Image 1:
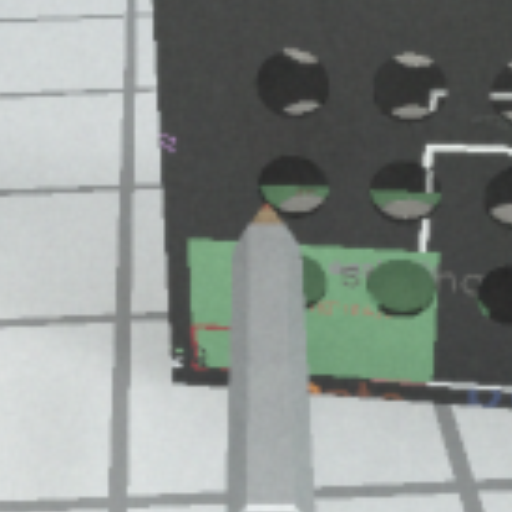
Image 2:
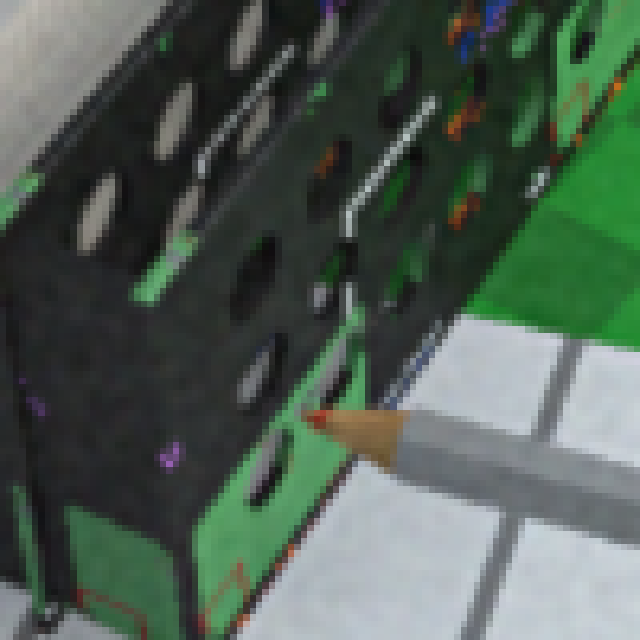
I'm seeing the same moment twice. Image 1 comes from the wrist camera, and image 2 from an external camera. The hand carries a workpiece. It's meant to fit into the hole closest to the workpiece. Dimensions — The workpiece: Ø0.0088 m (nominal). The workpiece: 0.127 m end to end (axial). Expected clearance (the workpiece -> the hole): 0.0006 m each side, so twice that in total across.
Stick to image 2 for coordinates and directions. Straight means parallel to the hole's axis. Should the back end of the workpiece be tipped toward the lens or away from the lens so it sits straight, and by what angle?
Toward the lens, 5°
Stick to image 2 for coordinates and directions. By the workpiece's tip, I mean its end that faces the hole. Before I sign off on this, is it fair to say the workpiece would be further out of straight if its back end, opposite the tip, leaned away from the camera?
Yes
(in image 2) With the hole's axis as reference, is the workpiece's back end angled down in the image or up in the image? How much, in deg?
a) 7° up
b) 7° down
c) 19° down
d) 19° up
a
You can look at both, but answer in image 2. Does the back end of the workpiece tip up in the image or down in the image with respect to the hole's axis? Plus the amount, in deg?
Up, 7°
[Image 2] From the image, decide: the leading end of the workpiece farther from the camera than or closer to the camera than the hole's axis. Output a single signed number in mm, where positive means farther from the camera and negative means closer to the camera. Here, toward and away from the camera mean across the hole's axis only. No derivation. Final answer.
-1.7
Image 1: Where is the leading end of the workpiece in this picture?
[266, 207]
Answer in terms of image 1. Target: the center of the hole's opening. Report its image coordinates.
[292, 187]
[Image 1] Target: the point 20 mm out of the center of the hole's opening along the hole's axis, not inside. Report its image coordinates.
[273, 257]
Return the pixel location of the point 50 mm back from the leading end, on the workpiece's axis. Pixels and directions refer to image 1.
[269, 427]
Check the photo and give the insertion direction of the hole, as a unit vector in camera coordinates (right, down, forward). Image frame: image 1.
[0.18, -0.49, 0.85]
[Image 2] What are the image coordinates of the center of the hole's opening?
[262, 375]
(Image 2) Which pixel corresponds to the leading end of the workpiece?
[302, 415]
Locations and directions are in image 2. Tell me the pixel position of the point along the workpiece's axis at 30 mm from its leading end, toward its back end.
[572, 490]
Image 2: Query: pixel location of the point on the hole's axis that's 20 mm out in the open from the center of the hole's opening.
[428, 443]
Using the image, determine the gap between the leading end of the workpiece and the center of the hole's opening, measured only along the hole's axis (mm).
6.5 mm
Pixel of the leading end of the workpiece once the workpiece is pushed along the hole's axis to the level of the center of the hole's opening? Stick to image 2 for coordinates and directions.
[249, 393]
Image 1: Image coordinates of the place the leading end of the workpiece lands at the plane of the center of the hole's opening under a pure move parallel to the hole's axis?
[272, 185]
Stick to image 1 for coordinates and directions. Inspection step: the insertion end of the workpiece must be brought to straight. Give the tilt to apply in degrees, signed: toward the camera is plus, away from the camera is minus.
2°
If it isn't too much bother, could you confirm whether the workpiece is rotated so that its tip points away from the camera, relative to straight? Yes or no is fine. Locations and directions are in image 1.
Yes
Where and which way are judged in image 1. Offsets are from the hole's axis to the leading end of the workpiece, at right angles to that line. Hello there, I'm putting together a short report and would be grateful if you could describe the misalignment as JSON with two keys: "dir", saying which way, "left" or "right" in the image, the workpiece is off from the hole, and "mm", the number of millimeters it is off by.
{"dir": "left", "mm": 2.8}
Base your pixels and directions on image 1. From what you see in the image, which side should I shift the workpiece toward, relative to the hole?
The right
